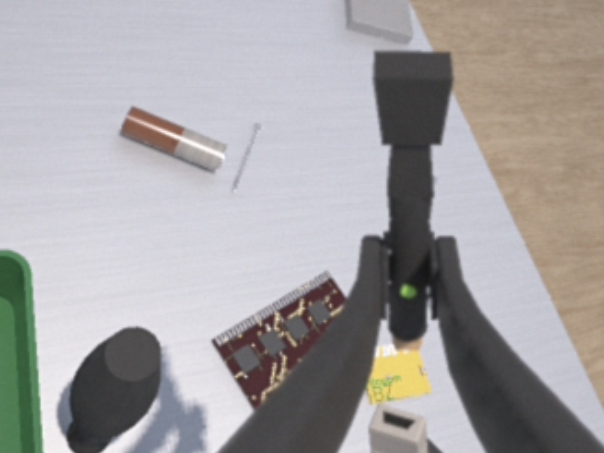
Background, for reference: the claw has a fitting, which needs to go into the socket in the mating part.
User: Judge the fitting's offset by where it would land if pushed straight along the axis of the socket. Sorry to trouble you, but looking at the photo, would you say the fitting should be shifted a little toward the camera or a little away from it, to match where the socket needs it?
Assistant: toward
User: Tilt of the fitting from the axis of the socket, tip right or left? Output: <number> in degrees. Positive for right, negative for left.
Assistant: -2
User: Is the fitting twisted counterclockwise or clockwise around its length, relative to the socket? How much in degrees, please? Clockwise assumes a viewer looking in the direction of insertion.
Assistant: counterclockwise, 19 deg
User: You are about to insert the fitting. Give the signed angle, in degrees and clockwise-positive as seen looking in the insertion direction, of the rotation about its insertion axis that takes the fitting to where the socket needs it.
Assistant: +19°
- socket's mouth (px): [397, 420]
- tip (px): [407, 346]
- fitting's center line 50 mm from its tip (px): [411, 129]
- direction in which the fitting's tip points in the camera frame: [0.00, 0.86, 0.51]
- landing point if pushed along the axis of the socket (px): [408, 387]
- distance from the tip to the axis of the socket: 8 mm
